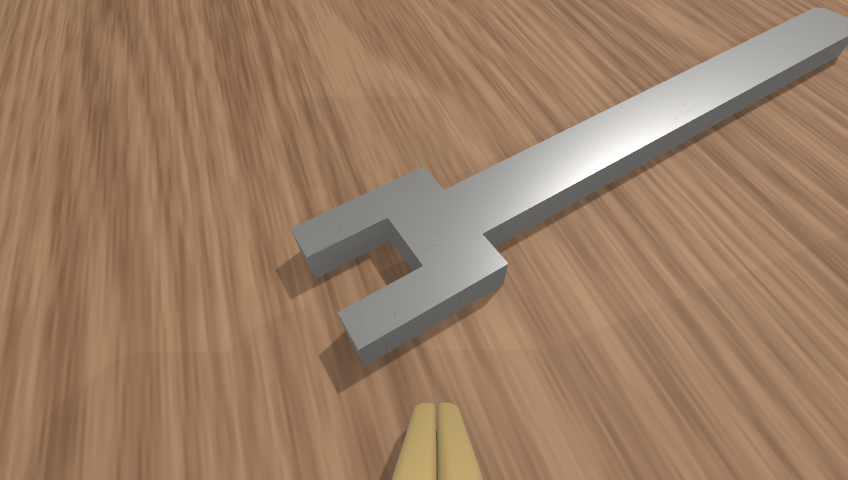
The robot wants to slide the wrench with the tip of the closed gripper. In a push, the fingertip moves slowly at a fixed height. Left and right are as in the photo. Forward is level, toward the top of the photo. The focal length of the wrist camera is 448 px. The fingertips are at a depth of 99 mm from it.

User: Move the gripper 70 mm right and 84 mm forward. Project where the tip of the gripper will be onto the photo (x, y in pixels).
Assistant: [647, 144]

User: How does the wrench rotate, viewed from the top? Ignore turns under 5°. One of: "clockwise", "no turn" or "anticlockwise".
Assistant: no turn
